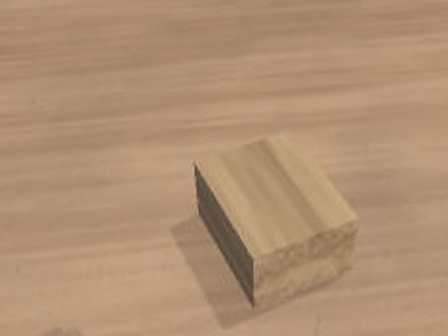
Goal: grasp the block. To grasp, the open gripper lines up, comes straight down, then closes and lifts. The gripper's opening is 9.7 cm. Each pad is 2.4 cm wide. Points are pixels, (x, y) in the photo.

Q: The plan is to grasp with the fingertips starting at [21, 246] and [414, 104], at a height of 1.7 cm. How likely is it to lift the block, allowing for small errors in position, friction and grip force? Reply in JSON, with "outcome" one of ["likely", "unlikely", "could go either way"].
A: {"outcome": "could go either way"}
